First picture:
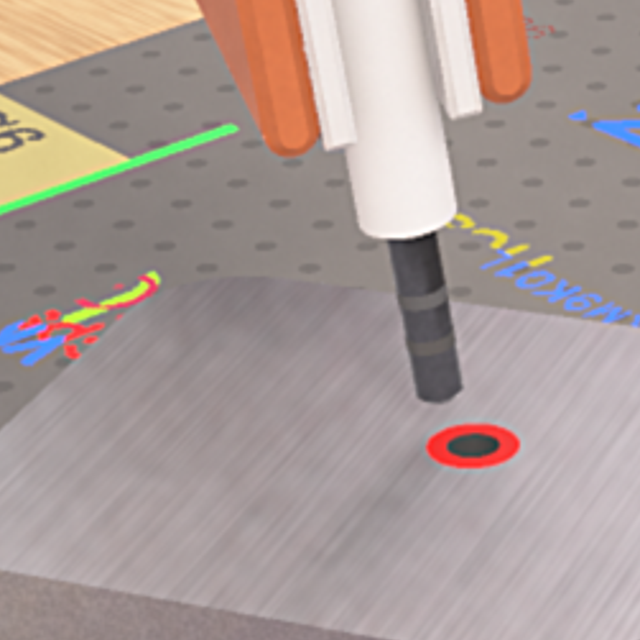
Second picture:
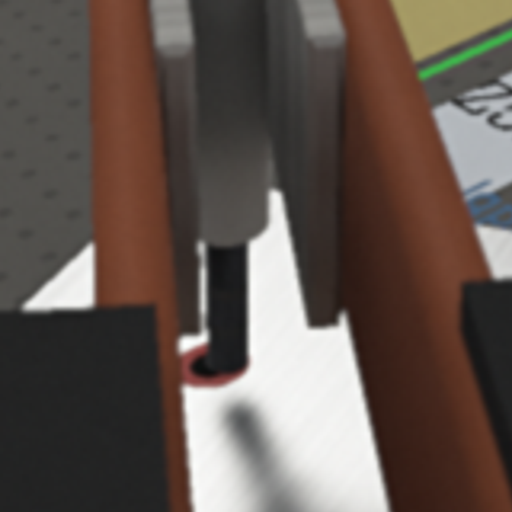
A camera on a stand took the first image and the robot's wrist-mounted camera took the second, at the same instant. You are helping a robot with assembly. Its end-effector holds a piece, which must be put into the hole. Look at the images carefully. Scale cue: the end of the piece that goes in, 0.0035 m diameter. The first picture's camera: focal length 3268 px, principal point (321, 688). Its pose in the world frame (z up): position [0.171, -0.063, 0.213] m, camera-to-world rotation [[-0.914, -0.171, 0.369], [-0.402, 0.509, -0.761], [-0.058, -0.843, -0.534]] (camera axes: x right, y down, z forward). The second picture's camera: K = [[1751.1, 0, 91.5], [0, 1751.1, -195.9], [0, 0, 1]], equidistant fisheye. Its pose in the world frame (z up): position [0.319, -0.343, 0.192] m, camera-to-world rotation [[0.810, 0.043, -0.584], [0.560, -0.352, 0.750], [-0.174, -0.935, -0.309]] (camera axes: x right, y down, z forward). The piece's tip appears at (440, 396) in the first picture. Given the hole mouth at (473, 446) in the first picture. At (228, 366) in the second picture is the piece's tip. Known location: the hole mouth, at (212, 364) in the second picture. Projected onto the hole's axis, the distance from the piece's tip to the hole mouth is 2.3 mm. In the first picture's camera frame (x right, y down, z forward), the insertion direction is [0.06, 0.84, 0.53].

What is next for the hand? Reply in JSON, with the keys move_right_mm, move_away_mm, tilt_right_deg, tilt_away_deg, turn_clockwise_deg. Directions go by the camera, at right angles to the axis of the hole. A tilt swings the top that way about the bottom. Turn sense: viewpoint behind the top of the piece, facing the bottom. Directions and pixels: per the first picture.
{"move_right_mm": 2.1, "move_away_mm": -3.3, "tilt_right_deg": 7, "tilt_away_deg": 1, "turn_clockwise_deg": 0}
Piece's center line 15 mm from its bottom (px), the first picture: (405, 202)
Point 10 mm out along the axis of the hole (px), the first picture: (468, 316)
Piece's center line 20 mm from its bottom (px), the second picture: (224, 154)
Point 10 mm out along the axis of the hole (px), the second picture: (194, 267)
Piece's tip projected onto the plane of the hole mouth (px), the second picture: (232, 388)
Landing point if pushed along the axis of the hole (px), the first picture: (442, 425)
